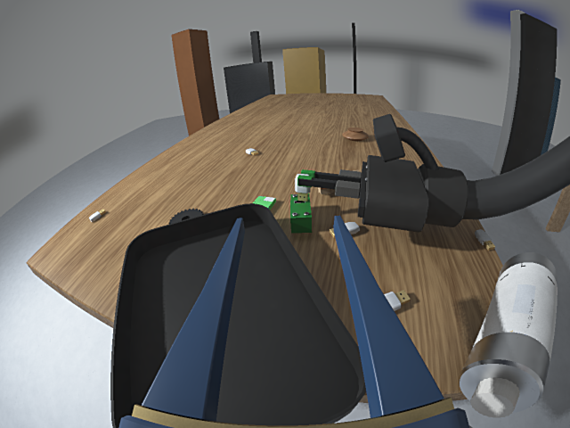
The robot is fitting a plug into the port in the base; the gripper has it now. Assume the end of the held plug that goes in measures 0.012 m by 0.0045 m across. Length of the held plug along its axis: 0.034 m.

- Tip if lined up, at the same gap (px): [299, 200]
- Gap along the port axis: 1.9 mm
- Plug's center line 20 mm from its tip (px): [302, 185]

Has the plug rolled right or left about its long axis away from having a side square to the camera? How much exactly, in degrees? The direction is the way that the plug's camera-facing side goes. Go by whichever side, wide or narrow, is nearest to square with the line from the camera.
Can't tell exactly from this view: somewhere between 40 degrees left and 7 degrees right. I'd look again from closer, or from another side.
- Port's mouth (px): [299, 201]
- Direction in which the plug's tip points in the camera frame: [0.03, 0.86, 0.50]
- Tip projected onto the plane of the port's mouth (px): [302, 201]
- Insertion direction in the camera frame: [0.08, 0.83, 0.56]
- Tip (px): [302, 200]
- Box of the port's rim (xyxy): [294, 200, 304, 203]
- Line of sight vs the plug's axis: 63 degrees
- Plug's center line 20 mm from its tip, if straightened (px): [302, 186]

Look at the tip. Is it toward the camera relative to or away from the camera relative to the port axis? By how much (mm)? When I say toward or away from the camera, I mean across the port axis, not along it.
Unclear from this view: somewhere between 6.0 mm toward and 4.0 mm away. I'd look again from closer, or from another side.

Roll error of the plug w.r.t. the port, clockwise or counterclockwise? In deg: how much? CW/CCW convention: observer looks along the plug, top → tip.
Can't tell exactly from this view: probably between 50 degrees clockwise and 3 degrees clockwise. I'd look again from closer, or from another side.
